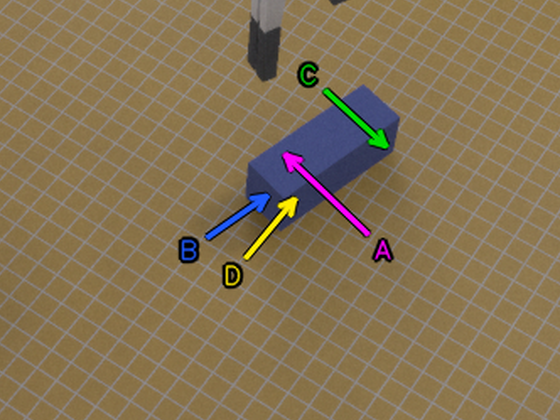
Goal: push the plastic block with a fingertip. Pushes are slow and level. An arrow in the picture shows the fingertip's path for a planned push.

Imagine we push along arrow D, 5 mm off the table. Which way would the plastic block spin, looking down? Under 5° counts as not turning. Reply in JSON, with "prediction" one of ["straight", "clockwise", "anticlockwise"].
{"prediction": "straight"}
